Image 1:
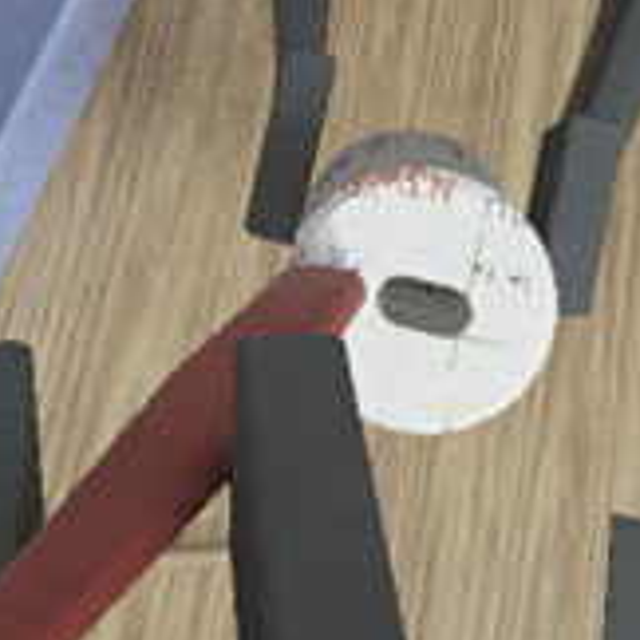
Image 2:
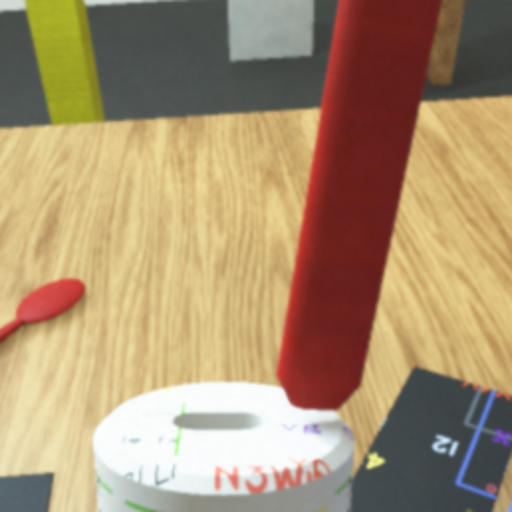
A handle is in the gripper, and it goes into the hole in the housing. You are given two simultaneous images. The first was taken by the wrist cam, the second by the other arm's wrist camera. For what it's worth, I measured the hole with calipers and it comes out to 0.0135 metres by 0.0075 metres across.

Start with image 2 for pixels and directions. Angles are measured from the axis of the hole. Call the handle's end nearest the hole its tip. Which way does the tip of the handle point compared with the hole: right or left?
Left

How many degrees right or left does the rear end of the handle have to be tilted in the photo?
8° left.

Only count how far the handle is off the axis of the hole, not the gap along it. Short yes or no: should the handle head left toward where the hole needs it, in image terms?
Yes

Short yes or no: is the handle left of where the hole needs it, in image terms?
No

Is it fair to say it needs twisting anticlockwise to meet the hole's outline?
No

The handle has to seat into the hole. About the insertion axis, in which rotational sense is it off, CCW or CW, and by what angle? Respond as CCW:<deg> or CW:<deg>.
CCW:13

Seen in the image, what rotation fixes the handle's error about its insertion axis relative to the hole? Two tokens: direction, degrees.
clockwise 13
